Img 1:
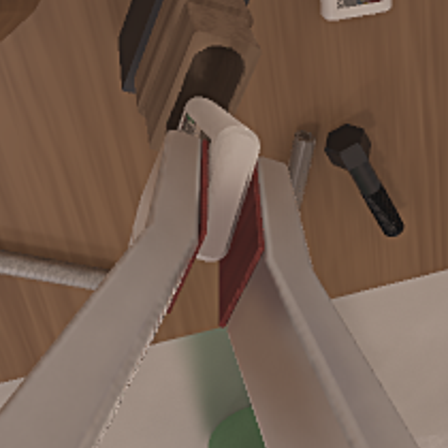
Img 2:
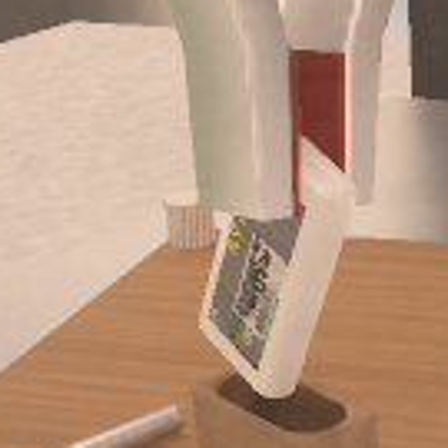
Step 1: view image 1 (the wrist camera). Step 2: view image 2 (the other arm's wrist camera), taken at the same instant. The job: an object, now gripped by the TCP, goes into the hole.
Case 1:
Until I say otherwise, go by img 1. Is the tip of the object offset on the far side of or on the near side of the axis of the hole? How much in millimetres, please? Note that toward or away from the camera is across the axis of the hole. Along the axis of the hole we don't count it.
10 mm to the far side
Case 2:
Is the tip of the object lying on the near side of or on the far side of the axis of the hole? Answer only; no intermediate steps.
Far side
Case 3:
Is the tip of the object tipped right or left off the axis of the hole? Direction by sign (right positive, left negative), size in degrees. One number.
-6
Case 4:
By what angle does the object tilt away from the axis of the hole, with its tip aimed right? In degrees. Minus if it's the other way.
-6
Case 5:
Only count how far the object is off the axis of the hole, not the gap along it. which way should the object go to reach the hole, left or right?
right
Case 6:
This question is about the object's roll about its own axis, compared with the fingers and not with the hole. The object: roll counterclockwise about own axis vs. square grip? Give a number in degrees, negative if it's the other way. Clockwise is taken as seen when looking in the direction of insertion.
0
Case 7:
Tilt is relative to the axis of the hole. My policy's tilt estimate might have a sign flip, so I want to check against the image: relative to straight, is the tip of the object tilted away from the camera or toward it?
The tip is tilted away from the camera.
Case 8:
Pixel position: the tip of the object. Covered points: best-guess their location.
(189, 146)
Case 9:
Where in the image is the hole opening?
(204, 99)
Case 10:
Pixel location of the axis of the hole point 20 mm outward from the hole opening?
(217, 143)
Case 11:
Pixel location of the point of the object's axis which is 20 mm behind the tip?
(201, 163)
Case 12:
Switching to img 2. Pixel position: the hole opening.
(280, 399)
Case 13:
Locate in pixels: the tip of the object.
(244, 359)
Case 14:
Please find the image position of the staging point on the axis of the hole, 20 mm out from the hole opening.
(270, 303)
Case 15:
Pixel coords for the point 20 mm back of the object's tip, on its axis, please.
(268, 278)
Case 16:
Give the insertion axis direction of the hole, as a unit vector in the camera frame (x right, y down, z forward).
[0.07, 0.86, 0.51]
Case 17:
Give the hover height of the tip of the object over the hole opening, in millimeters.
5
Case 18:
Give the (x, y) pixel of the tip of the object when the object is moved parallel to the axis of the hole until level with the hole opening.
(247, 380)
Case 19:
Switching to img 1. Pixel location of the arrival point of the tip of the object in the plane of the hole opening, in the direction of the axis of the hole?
(187, 136)
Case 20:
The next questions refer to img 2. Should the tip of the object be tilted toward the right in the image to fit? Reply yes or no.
yes
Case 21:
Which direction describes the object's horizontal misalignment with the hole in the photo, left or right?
Left
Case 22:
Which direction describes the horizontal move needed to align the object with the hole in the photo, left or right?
Right
